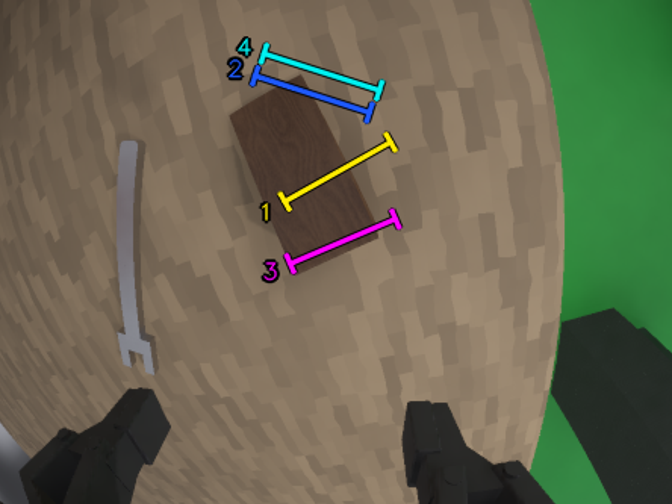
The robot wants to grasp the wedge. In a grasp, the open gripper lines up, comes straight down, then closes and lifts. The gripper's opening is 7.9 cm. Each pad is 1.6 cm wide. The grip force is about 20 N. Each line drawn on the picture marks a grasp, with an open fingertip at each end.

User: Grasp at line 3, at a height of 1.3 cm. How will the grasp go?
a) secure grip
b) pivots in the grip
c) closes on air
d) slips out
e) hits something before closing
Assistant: a
